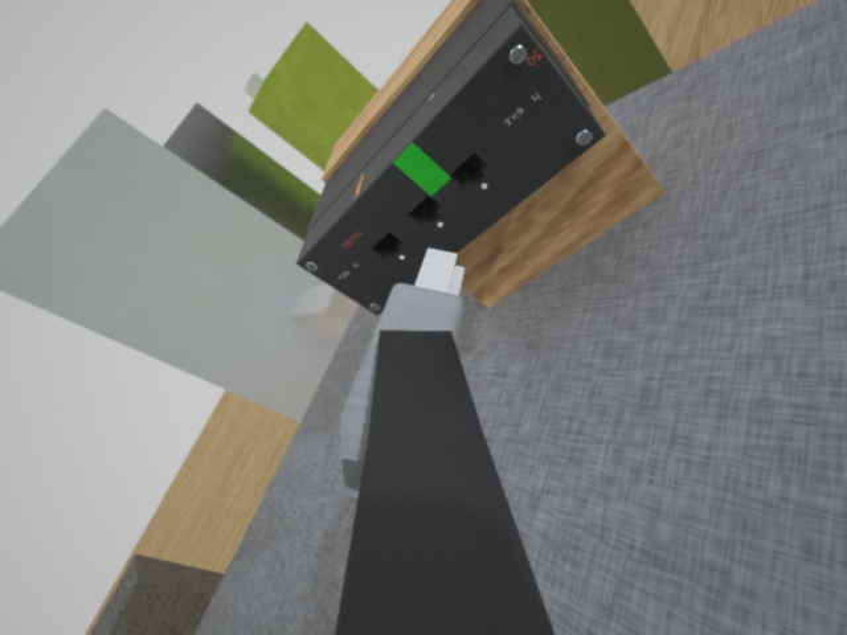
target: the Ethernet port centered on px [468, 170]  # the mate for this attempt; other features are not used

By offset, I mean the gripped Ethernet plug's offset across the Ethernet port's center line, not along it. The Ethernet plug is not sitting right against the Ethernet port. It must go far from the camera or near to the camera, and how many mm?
Far from the camera, by 12.3 mm.
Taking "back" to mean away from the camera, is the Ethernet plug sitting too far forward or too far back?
too far forward
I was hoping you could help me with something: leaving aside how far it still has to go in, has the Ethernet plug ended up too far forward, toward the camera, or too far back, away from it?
forward
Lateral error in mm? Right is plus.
-9.1 mm
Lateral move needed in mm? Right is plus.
9.1 mm
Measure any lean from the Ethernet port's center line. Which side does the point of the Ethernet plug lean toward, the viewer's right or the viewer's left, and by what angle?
The viewer's right, 11°
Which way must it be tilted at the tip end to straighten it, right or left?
left
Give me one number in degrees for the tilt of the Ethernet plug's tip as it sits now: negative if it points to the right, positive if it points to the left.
-11°
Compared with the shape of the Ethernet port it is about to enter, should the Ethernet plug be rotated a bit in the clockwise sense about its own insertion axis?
Yes
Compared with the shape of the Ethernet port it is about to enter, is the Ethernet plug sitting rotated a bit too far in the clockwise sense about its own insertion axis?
No
